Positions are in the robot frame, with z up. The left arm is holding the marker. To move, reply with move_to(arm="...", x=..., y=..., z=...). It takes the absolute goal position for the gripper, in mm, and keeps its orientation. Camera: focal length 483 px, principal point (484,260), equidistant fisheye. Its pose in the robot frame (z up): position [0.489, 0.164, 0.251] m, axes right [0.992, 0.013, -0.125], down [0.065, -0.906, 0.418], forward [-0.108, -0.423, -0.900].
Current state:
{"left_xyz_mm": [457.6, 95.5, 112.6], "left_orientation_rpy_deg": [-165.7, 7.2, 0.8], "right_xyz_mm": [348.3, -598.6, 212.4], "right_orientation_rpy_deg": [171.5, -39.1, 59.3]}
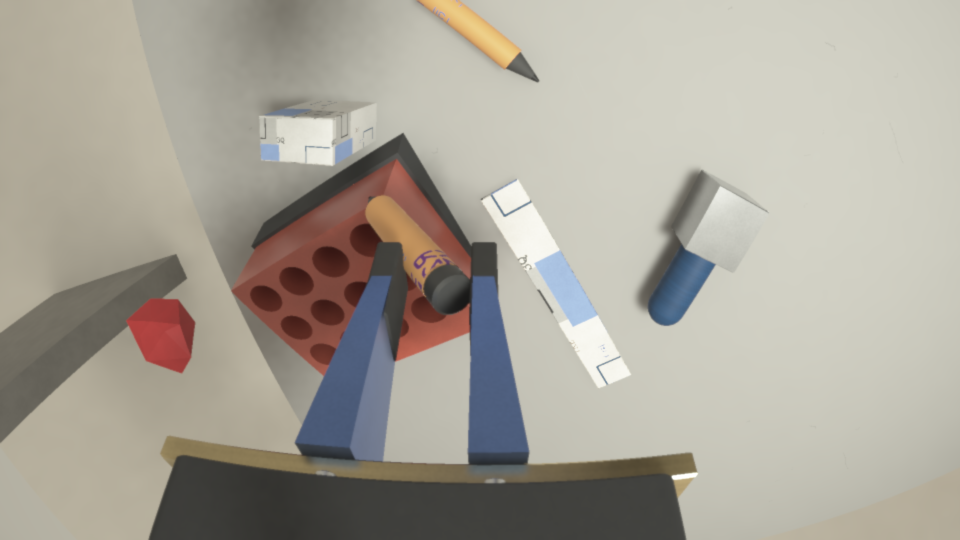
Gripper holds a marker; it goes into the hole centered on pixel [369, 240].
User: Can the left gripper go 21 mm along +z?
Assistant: move_to(arm="left", x=457.6, y=95.5, z=133.6)

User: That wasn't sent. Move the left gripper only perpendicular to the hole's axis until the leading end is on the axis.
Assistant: move_to(arm="left", x=453.9, y=72.9, z=108.1)
